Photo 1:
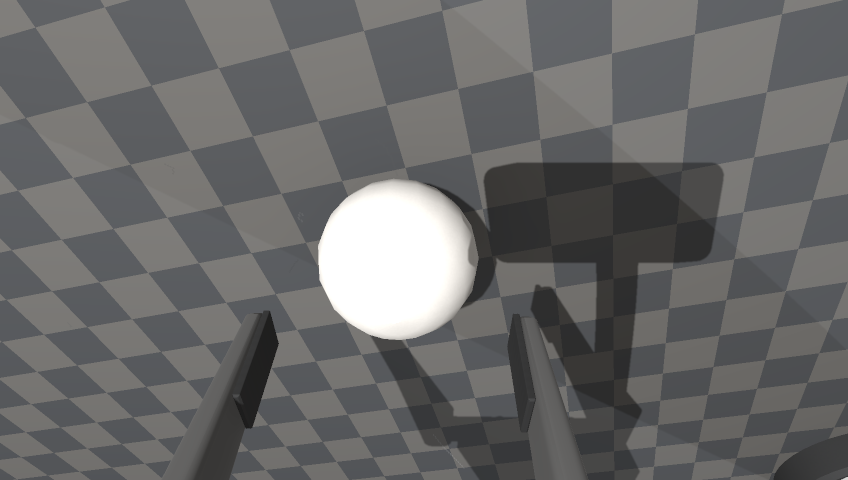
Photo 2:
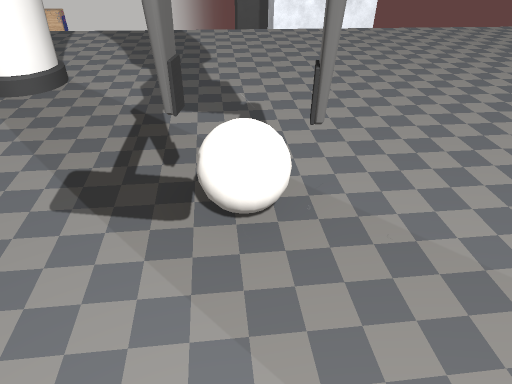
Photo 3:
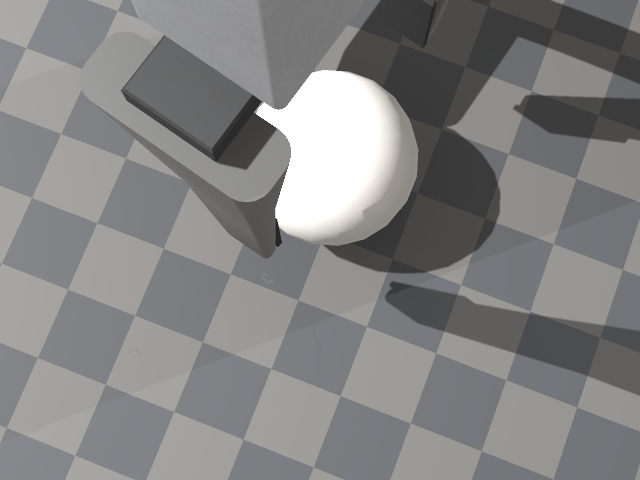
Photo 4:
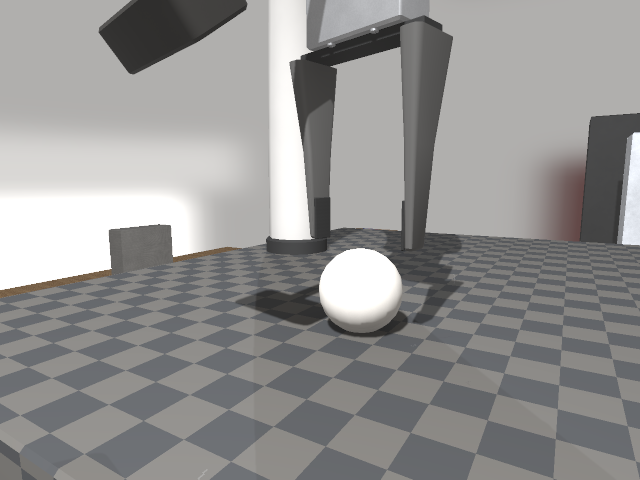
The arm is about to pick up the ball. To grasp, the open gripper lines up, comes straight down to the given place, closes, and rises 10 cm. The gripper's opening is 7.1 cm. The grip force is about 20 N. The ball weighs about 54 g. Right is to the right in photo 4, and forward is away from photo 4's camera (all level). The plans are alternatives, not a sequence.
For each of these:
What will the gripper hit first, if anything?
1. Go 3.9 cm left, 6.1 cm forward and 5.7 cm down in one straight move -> The ball
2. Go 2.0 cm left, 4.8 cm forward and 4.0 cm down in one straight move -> The ball
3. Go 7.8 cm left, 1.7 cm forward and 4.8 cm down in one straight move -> The ball
